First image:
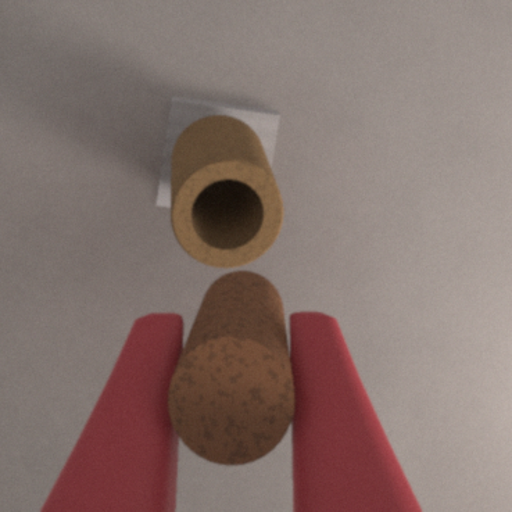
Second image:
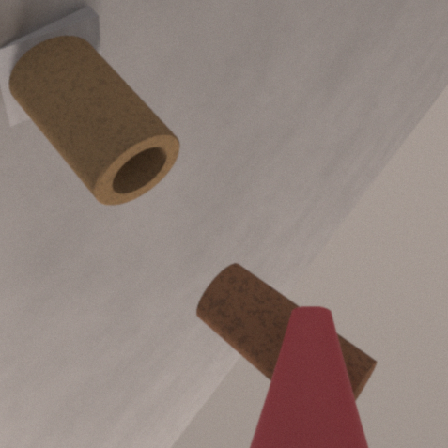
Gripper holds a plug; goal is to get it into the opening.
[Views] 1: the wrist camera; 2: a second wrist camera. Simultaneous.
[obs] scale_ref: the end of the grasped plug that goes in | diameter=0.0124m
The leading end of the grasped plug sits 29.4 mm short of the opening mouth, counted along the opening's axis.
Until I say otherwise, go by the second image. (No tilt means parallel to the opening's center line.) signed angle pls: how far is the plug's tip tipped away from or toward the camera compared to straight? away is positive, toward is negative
+5°

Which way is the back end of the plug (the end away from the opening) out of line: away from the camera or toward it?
Toward it

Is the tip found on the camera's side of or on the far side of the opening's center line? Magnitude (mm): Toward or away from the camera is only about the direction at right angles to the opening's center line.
Camera's side, 0.4 mm
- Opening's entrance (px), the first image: [227, 214]
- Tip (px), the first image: [242, 312]
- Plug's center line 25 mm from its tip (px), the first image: [233, 382]
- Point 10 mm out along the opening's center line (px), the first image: [231, 236]
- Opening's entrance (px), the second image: [140, 170]
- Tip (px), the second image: [219, 290]
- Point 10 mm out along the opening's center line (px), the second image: [170, 204]
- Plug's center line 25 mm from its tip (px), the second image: [330, 377]
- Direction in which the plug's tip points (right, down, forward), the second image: [-0.81, -0.48, 0.35]
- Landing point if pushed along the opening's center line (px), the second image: [125, 180]
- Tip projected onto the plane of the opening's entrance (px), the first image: [229, 233]

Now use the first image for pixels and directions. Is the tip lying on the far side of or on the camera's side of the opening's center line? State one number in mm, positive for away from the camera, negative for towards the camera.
3.4

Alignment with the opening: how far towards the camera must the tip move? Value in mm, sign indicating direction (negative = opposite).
3.4

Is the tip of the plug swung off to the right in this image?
Yes.
